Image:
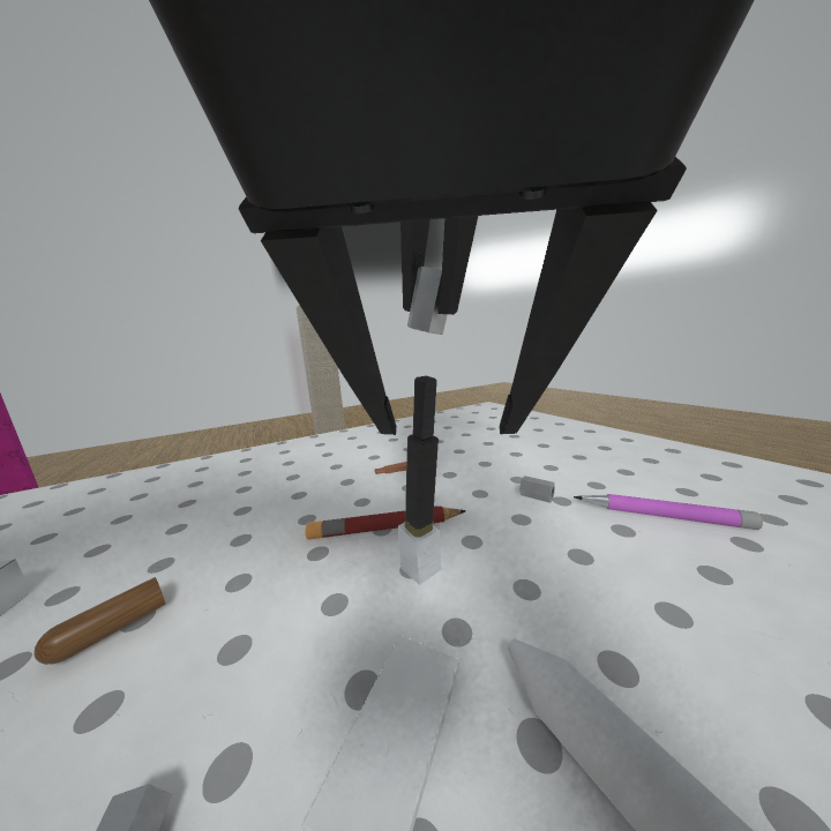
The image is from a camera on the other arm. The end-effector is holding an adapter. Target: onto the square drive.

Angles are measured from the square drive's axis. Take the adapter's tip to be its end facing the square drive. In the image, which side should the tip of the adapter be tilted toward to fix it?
Right

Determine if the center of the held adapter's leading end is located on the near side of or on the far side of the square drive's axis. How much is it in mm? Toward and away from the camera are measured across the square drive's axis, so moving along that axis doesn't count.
Hard to tell from this view: somewhere between 6.0 mm to the near side and 6.0 mm to the far side. A closer look or another angle would help.

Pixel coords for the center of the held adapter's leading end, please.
(424, 330)

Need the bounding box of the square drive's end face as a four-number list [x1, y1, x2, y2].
[416, 375, 435, 379]

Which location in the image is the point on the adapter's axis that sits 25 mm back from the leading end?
(435, 280)

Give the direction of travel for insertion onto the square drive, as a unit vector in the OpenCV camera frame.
[-0.03, 0.93, 0.36]

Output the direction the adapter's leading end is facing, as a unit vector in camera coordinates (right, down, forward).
[-0.20, 0.92, 0.34]

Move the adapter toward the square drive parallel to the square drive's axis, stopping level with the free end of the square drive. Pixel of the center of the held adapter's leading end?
(422, 378)

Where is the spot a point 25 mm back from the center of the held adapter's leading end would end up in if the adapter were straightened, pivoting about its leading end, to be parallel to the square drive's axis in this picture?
(426, 279)
